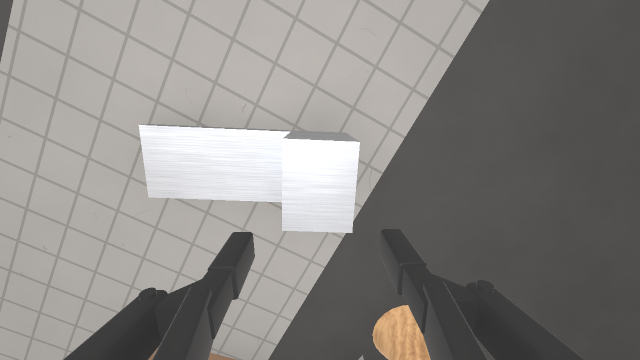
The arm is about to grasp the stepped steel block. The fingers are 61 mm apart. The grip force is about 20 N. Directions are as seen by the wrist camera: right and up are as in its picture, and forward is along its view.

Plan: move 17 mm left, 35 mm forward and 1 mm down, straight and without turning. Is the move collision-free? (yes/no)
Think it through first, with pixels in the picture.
Path of the gripper's tip: (317, 243) to (291, 231)
Height above the table: 45 mm to 11 mm
Nothing is in the way.
Answer: yes
